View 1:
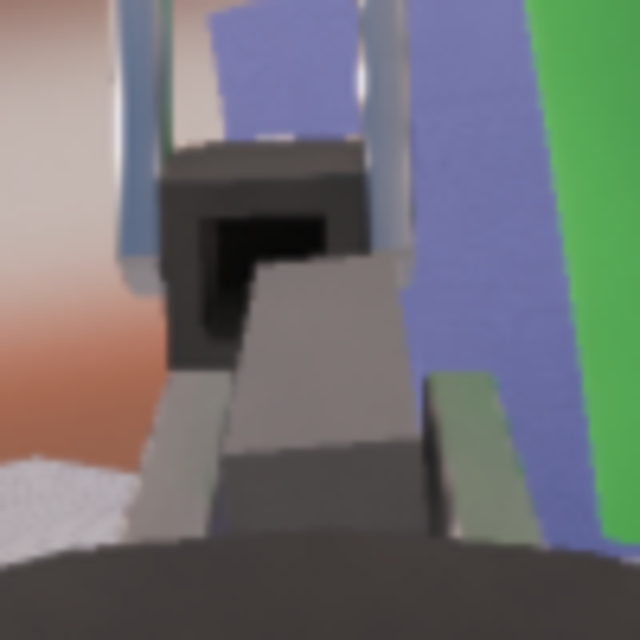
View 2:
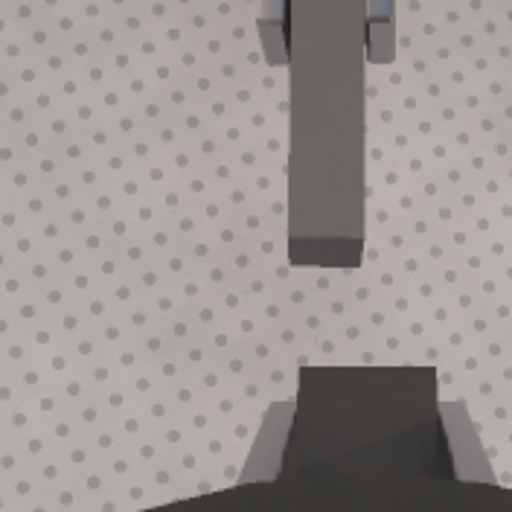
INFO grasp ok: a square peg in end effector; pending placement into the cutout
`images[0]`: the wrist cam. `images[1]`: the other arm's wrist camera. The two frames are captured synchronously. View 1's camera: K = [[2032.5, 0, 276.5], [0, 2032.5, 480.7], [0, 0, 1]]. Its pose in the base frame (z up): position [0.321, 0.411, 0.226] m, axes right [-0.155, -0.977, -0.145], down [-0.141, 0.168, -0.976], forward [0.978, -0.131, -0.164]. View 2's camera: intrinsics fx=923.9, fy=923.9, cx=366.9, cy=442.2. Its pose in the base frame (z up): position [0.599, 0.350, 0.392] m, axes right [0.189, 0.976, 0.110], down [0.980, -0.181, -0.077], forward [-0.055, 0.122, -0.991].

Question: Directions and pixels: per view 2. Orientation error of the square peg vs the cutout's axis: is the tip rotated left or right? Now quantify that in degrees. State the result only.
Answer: 0.1° right
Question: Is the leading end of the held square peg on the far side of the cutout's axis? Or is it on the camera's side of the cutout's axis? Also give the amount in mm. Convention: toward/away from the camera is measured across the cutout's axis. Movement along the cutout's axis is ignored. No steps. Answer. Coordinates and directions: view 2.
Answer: 0 mm
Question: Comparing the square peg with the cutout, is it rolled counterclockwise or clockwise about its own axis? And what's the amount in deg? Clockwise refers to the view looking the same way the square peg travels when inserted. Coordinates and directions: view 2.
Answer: 3.4° counterclockwise
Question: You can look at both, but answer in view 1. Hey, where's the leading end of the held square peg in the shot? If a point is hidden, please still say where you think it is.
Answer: (331, 325)
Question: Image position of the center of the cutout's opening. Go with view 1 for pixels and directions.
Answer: (264, 278)
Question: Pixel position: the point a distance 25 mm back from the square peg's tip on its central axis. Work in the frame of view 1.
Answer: (331, 378)
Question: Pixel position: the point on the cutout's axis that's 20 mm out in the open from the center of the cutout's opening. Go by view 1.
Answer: (258, 312)
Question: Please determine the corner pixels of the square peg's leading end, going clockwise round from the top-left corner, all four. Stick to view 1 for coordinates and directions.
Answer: (257, 265), (393, 253), (404, 385), (271, 396)
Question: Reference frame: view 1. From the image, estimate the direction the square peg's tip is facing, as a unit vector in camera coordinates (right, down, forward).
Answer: [0.03, -0.29, 0.96]
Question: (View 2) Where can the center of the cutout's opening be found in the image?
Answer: (367, 384)
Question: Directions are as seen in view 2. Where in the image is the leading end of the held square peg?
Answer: (325, 252)
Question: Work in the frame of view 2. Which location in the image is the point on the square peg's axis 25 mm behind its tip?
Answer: (326, 141)
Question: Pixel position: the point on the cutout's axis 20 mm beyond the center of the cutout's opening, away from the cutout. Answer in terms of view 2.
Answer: (367, 289)
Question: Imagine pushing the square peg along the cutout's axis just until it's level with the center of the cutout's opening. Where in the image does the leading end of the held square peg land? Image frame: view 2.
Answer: (324, 384)
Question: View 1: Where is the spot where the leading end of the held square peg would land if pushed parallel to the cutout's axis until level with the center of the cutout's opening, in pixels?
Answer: (332, 277)
